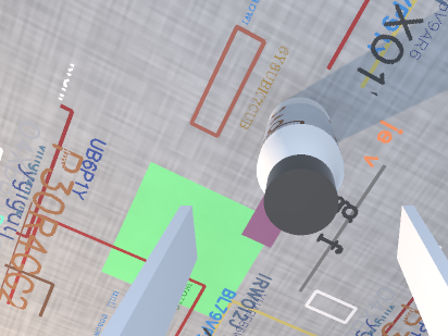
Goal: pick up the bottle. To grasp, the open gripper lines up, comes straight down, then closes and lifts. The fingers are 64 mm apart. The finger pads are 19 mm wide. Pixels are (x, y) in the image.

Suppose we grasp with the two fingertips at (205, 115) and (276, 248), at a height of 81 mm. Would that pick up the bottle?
No.
